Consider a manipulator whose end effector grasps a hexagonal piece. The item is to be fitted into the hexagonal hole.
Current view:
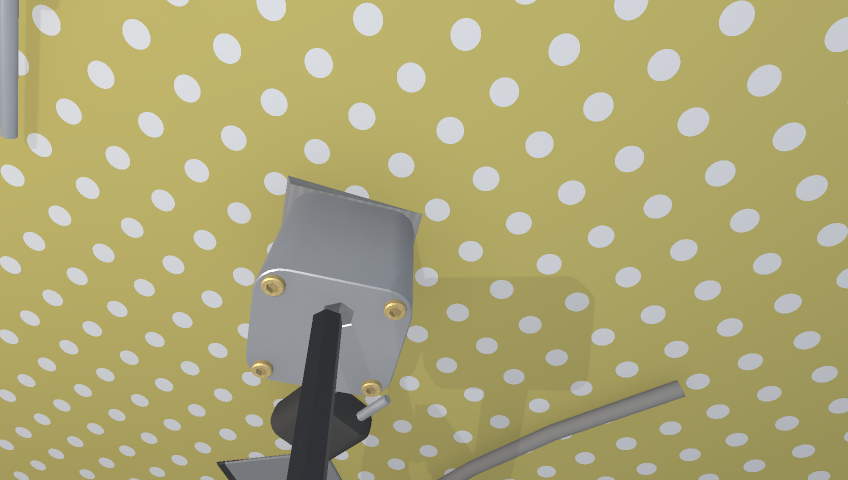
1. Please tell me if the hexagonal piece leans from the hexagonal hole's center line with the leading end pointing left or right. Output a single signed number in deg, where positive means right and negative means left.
-4
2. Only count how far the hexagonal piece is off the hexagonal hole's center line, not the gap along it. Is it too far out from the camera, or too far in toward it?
Too far in toward the camera, 4.2 mm.
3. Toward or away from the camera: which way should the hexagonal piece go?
Away from the camera
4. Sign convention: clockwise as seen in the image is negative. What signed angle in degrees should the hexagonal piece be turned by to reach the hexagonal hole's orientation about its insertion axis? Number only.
-15
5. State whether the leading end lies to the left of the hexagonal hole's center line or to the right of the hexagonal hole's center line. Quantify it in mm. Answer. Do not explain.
2.5 mm left
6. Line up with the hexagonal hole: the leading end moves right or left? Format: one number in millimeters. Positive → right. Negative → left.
2.5
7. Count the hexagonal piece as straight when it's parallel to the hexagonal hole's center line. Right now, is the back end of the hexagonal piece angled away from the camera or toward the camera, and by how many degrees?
Away from the camera, 6 degrees
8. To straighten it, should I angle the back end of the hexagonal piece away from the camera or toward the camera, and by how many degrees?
Toward the camera, 6 degrees
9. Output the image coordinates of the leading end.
[328, 318]
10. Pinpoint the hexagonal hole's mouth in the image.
[338, 315]
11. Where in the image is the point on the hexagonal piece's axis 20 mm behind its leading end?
[319, 383]
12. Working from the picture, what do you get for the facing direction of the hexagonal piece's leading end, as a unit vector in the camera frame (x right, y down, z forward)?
[-0.06, -0.63, 0.78]
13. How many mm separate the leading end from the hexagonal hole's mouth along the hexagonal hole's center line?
6.7 mm
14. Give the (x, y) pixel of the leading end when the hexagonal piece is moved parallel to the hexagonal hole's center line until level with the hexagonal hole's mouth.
[331, 302]
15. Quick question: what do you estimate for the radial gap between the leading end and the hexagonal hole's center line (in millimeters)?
4.9
